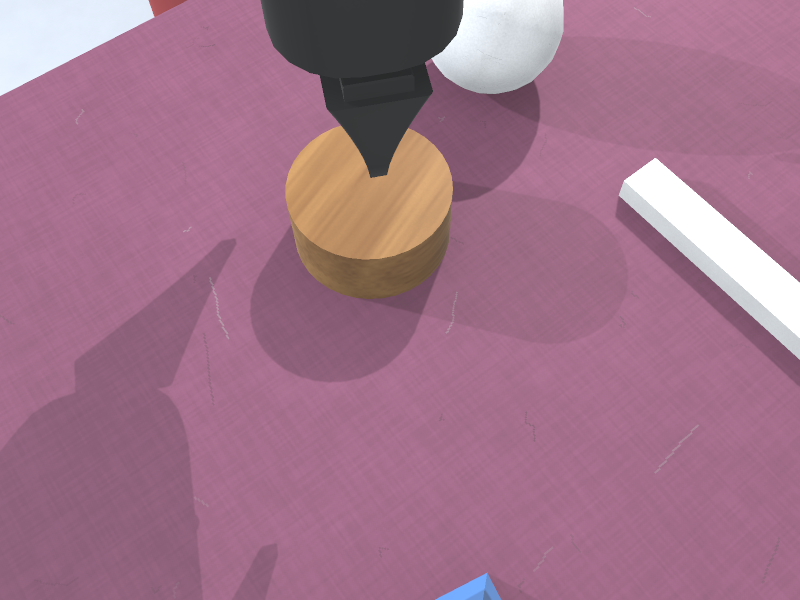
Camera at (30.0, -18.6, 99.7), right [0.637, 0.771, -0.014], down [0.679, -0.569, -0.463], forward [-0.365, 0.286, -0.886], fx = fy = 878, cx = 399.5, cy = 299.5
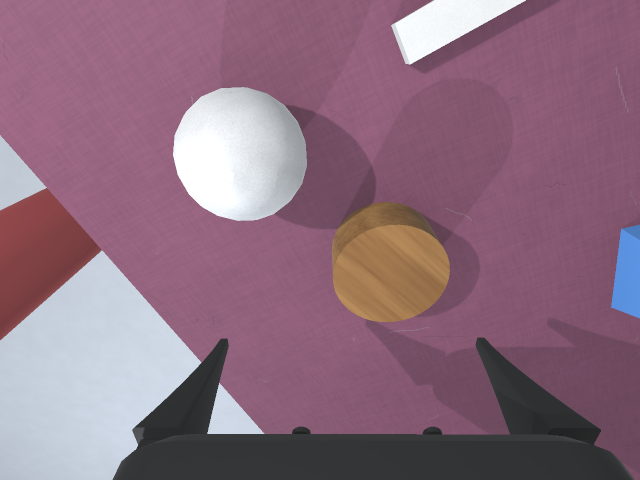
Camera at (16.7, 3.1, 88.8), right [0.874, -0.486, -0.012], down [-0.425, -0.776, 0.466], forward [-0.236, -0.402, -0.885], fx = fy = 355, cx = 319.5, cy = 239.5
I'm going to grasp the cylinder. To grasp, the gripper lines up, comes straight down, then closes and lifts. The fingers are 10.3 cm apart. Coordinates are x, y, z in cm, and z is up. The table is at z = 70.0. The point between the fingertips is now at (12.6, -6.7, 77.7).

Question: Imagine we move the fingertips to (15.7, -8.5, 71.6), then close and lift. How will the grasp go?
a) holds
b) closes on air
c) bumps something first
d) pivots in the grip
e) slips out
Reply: a

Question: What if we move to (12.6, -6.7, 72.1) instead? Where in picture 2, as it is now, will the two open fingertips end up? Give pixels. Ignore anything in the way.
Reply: (253, 269) and (439, 268)

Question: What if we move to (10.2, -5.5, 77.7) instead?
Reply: (164, 341) and (411, 341)

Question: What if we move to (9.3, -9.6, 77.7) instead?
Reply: (208, 407) and (427, 407)

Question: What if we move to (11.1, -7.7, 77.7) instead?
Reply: (214, 368) and (450, 367)

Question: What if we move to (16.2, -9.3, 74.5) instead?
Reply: (332, 303) and (538, 302)

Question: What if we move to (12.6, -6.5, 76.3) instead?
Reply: (231, 315) and (462, 314)

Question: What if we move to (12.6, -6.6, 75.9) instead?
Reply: (236, 311) and (460, 310)

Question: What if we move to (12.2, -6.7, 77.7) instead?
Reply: (220, 345) and (467, 344)
